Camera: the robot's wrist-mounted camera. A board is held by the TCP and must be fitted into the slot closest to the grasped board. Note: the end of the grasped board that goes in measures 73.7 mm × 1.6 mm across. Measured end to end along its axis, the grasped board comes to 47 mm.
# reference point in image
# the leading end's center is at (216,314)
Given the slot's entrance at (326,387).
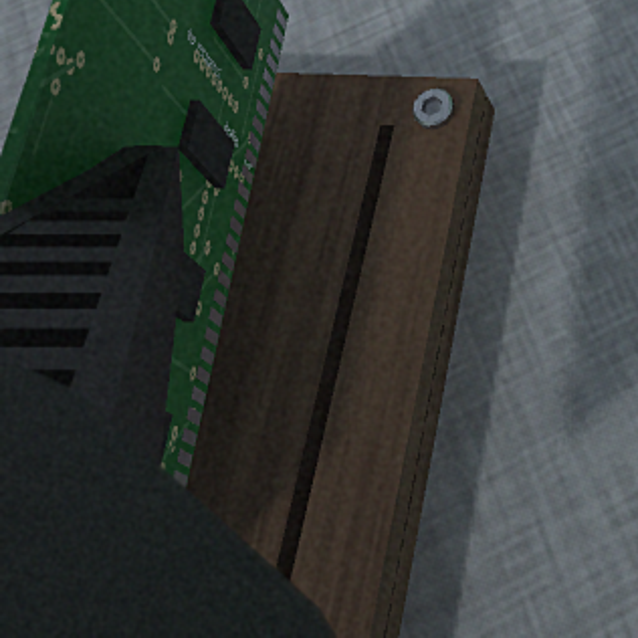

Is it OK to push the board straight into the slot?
No. Tilt the board's tail end 4.7° to the left, pivoting on its leading end. Turn it 3.9° clockwise, as seen from its tail end. Then guide it straight in.
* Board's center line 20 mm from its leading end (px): (146,257)
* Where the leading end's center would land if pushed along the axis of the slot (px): (324,388)
